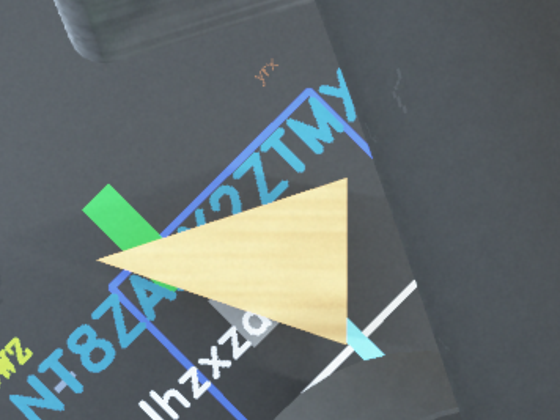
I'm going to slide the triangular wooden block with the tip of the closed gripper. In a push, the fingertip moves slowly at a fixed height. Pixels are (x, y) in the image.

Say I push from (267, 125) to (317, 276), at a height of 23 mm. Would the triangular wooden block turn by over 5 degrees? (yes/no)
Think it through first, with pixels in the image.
In the image, it goes mostly down.
The center of mass is at (258, 260).
The push's line passes right of the center of mass.
Pushing down, right of the center of mass, turns it clockwise.
Answer: yes
